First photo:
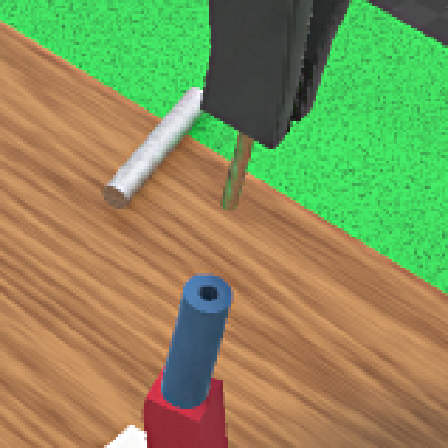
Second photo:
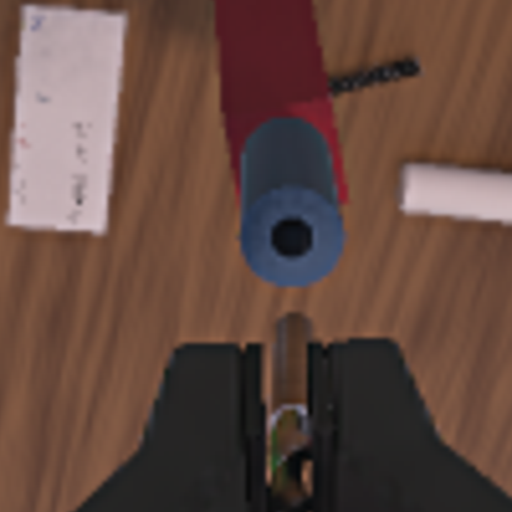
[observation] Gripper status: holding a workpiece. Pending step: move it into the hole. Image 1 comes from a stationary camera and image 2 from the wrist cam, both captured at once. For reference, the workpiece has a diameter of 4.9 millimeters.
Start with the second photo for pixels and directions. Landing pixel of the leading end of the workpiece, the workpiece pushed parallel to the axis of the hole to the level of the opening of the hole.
[288, 242]
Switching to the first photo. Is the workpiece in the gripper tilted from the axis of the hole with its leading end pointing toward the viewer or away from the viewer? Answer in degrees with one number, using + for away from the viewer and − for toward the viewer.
-1
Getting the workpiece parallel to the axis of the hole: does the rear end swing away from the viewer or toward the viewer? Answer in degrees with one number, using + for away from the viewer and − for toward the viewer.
-1
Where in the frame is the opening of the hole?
[208, 293]
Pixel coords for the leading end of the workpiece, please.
[228, 205]
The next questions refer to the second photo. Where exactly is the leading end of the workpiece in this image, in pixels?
[294, 330]
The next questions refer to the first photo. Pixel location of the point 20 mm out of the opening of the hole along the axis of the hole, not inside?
[219, 247]
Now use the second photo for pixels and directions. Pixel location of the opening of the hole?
[292, 237]
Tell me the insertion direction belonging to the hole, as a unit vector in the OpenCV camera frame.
[-0.03, -0.40, 0.92]
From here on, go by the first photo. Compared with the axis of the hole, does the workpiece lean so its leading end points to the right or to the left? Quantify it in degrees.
left, 1°
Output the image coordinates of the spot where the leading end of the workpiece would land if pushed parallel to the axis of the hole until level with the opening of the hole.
[207, 290]
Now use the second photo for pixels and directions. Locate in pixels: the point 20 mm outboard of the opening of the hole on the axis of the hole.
[295, 281]
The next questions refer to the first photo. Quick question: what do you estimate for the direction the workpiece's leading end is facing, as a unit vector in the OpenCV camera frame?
[-0.20, 0.75, 0.63]
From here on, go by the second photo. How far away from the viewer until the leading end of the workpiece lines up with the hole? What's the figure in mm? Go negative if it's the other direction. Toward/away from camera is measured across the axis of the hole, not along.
-0.7
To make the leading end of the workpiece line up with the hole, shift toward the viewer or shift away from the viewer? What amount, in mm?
toward, 0.7 mm
